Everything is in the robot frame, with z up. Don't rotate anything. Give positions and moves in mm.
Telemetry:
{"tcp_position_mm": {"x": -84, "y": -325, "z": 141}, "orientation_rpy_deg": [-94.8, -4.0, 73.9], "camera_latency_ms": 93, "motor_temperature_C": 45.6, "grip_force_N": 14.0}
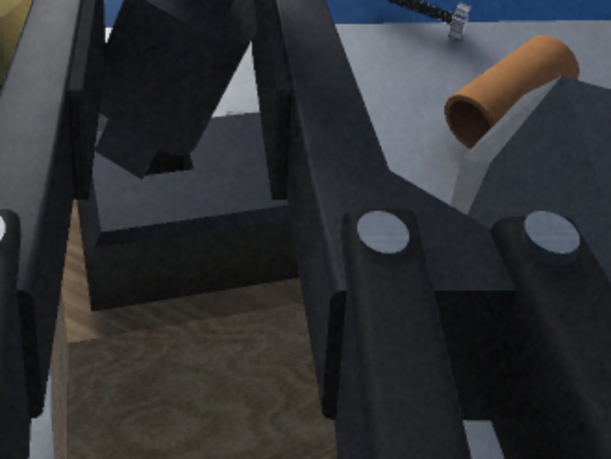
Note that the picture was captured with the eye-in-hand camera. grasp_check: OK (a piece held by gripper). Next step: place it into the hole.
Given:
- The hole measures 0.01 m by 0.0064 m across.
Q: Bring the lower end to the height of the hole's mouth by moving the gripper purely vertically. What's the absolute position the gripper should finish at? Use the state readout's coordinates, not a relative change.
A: {"x": -84, "y": -325, "z": 128}
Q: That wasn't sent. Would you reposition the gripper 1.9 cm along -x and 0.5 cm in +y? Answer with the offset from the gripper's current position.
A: {"x": -19, "y": 5, "z": 0}
